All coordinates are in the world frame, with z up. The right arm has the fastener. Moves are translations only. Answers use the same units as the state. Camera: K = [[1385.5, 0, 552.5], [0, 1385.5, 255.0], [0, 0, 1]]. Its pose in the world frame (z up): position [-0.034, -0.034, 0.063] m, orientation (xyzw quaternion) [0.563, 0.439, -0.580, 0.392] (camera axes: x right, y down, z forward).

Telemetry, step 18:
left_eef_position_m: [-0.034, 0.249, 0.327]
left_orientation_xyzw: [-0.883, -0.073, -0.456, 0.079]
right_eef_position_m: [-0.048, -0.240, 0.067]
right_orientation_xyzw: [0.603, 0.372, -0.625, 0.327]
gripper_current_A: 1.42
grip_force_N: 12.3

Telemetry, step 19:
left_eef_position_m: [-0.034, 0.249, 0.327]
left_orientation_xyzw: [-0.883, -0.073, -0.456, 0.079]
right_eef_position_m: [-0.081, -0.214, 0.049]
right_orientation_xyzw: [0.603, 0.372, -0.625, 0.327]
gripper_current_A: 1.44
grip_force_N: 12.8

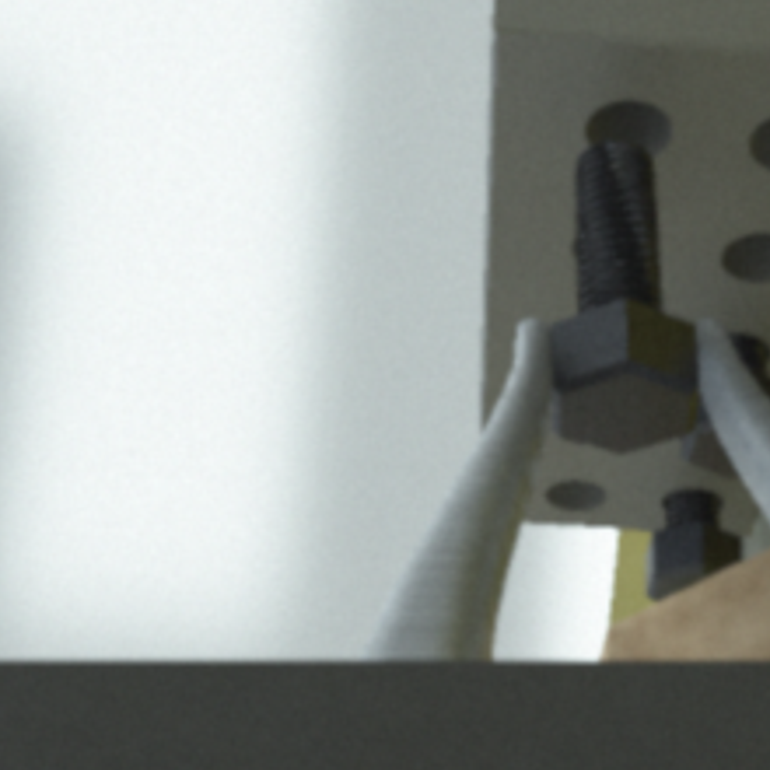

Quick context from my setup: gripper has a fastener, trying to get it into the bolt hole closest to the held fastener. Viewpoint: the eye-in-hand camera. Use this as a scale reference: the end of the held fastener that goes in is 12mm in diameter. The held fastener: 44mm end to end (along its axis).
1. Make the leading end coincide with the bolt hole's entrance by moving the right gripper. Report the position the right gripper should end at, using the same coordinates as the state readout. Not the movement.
[-0.088, -0.217, 0.047]
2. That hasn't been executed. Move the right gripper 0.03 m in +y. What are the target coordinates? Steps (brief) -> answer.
Now at [-0.081, -0.214, 0.049]
Move by [0.000, 0.030, 0.000]
x: -0.081 + 0.000 = -0.081
y: -0.214 + 0.030 = -0.184
z: 0.049 + 0.000 = 0.049
=> [-0.081, -0.184, 0.049]
